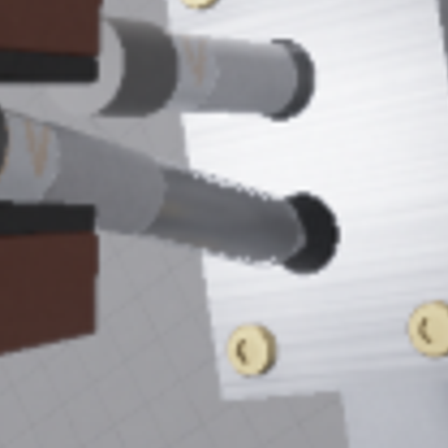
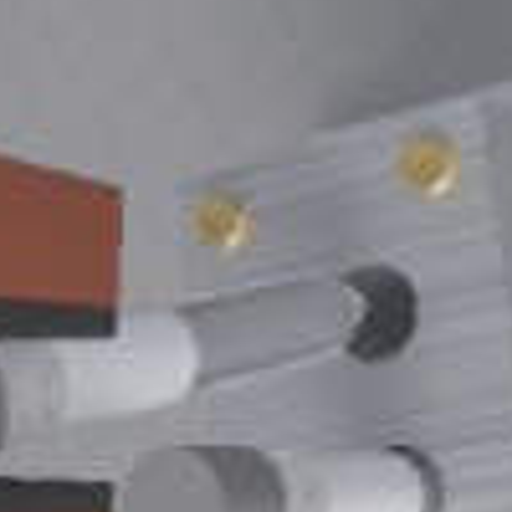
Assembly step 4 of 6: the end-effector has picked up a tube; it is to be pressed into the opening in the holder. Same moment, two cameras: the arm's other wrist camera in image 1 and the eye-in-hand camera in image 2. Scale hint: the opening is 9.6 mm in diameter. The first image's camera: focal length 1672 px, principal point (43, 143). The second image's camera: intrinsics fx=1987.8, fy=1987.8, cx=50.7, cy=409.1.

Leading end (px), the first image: (298, 240)
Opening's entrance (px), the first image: (302, 233)
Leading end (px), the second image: (356, 305)
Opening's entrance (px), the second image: (373, 312)
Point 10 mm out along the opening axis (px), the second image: (320, 307)
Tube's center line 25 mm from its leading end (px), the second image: (214, 340)
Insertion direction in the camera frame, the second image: [0.61, 0.01, 0.79]
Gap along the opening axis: 2.1 mm
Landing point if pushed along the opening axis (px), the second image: (367, 306)
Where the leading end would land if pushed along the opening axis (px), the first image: (307, 239)
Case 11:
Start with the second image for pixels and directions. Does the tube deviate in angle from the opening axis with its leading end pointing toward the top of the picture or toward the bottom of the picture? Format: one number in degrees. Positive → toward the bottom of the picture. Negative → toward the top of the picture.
-9.7
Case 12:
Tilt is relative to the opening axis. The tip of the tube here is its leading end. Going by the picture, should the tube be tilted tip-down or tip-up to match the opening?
tip-down
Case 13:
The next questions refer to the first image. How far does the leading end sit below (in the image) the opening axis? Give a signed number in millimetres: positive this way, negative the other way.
0.7
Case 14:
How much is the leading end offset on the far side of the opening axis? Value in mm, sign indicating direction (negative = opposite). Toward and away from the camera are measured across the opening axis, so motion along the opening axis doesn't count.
-0.6
